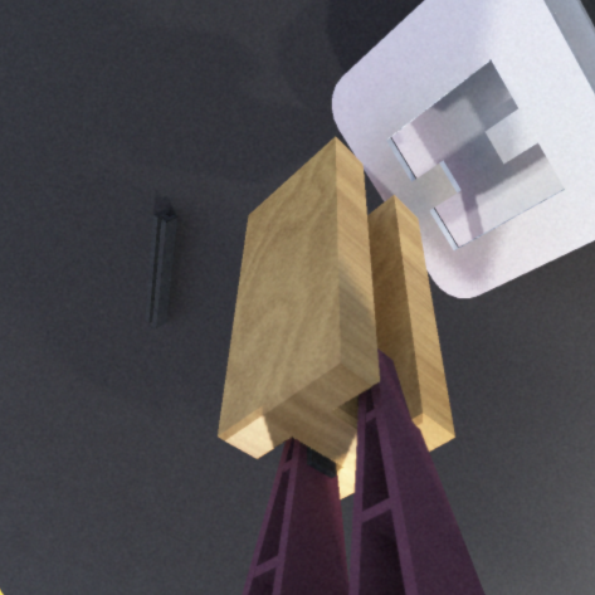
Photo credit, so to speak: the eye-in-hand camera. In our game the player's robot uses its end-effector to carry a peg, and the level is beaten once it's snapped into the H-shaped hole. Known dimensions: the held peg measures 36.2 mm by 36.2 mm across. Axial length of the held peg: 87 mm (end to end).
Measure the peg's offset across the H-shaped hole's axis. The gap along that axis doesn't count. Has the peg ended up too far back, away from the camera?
Yes

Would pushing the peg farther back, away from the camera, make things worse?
Yes

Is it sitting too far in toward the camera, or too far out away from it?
Too far out away from it

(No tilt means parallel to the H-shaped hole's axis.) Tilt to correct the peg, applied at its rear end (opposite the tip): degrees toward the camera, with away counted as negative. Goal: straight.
-19°

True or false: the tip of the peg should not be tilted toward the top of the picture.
True

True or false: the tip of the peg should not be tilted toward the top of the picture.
True
